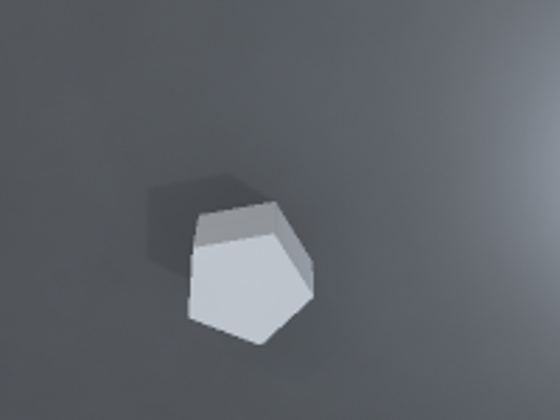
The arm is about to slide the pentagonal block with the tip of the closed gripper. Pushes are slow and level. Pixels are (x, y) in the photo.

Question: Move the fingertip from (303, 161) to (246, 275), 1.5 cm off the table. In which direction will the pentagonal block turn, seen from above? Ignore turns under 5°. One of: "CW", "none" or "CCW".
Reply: none
